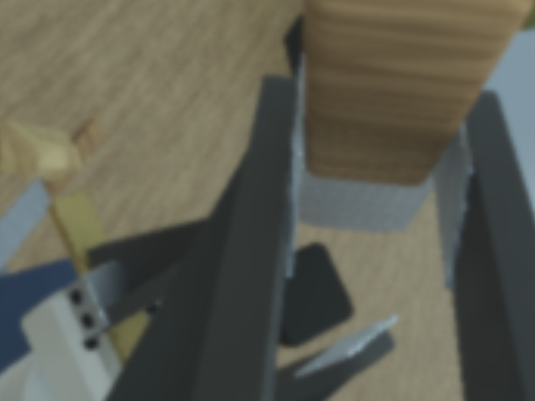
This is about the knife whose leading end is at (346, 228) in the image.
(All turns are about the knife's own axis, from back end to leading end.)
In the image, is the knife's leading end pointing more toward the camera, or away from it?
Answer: Away

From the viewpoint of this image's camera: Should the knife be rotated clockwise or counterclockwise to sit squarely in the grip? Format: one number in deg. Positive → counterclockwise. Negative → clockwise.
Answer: 1
